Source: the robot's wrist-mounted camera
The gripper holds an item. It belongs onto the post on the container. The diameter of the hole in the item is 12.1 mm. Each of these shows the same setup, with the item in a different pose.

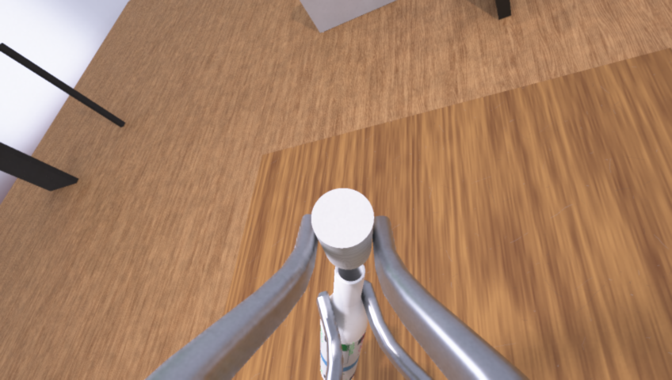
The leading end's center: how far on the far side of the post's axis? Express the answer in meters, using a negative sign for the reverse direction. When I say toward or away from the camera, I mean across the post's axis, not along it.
0.000
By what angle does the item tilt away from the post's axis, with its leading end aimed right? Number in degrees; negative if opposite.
4
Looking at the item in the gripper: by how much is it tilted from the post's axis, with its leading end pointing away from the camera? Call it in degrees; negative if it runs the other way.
21
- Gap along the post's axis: 0.015 m

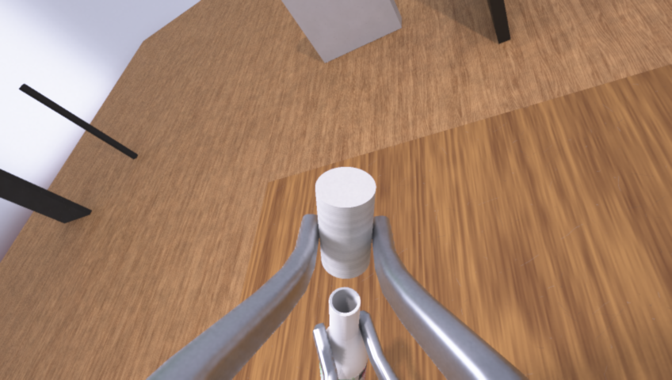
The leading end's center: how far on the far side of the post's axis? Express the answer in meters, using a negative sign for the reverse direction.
0.004
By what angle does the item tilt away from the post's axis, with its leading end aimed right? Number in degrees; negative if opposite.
1
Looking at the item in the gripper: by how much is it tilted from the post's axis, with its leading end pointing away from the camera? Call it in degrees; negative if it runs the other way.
0
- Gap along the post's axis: 0.019 m

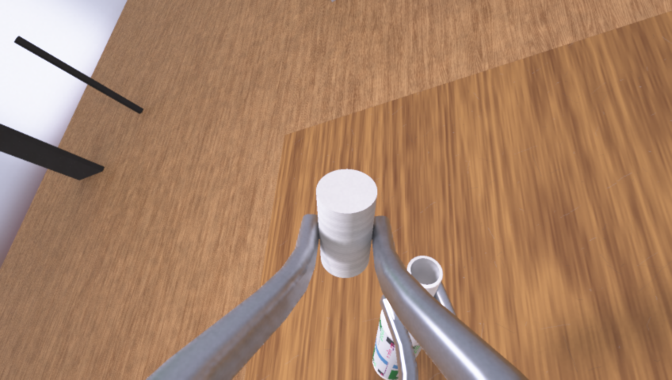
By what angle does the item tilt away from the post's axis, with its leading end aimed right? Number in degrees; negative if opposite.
-1
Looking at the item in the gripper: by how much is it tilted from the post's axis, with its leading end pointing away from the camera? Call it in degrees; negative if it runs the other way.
-5
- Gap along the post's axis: 0.001 m

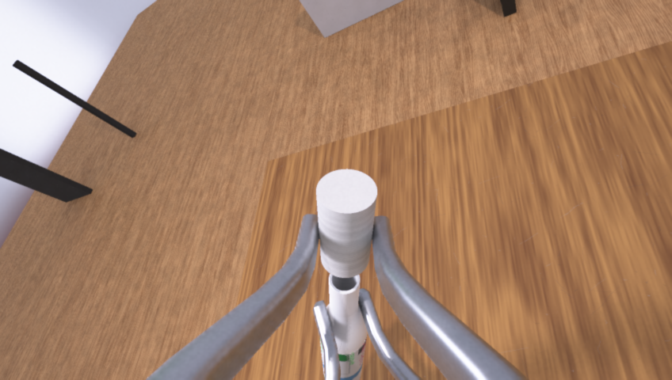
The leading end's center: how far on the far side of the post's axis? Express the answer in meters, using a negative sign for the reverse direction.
0.000
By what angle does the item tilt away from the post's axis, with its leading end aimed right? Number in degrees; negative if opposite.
0
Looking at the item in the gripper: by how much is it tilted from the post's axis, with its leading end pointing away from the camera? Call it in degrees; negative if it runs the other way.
0
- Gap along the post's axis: 0.015 m

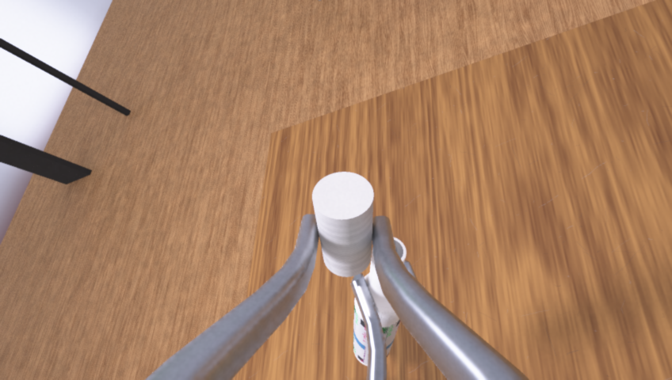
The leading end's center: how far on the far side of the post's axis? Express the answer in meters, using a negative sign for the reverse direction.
-0.004
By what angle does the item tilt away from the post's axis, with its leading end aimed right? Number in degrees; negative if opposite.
2
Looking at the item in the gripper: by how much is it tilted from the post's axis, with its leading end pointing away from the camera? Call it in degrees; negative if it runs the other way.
-1
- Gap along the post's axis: 0.000 m
